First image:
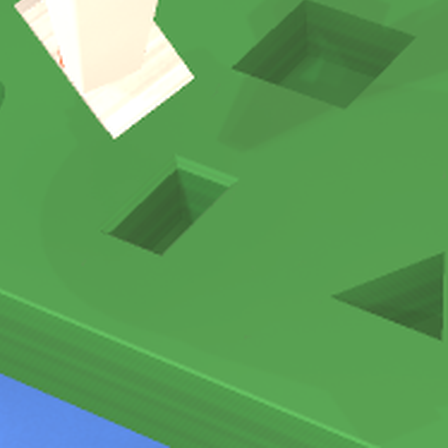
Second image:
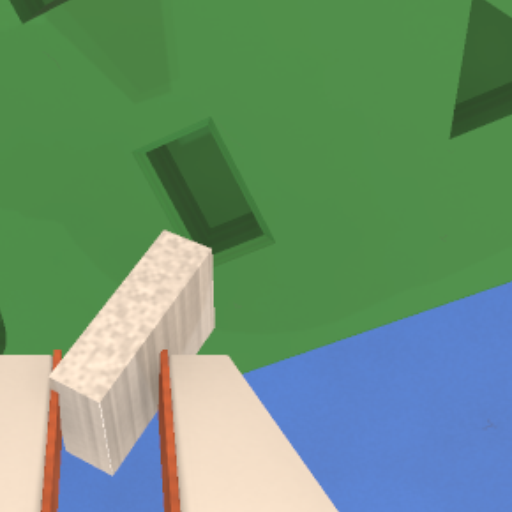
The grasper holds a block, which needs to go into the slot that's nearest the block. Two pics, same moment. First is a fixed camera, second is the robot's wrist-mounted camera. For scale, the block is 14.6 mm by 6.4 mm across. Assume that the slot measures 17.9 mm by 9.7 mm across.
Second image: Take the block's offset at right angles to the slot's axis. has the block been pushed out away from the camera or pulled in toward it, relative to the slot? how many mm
pushed out away from the camera, 2 mm
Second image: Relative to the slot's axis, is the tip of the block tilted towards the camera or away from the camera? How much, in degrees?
Towards, 27°
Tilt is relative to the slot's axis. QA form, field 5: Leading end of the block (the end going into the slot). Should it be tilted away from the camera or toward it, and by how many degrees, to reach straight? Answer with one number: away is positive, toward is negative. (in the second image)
27°
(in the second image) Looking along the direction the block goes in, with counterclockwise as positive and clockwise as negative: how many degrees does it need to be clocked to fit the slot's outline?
32°
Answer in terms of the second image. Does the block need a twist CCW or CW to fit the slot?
It needs a 32° twist CCW.
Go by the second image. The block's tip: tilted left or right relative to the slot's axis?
Right
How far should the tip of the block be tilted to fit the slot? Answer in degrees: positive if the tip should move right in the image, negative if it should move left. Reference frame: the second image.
-17°
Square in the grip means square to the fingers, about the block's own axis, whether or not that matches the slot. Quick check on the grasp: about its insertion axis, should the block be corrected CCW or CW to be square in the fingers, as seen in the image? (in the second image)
CW
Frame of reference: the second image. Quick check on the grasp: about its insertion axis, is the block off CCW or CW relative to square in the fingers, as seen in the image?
CCW
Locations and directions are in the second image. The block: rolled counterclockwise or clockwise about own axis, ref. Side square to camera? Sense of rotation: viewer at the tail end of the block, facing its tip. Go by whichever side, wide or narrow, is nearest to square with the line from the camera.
Counterclockwise
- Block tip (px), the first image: (149, 102)
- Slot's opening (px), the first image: (168, 203)
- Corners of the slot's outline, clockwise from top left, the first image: (107, 227), (176, 161), (228, 180), (160, 248)
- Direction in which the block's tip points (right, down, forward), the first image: [0.50, 0.79, 0.34]
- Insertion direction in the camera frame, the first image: [0.00, 0.85, 0.53]
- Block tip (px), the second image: (190, 279)
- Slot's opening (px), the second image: (203, 197)
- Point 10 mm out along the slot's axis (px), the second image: (195, 227)
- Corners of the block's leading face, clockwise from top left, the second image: (164, 229), (212, 248), (214, 327), (170, 307)
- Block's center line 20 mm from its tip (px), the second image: (100, 402)
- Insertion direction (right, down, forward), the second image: [0.20, -0.37, 0.91]
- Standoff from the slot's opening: 21 mm
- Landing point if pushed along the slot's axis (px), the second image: (209, 210)
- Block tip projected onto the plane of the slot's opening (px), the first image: (159, 211)
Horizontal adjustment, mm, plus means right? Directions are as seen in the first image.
1 mm
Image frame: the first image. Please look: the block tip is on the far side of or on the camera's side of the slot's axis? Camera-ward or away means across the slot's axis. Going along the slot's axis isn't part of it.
Camera's side
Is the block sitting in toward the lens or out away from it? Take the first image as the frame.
in
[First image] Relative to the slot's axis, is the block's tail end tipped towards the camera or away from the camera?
Away
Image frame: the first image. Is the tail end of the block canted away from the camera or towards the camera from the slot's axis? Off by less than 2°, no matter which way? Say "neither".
Away
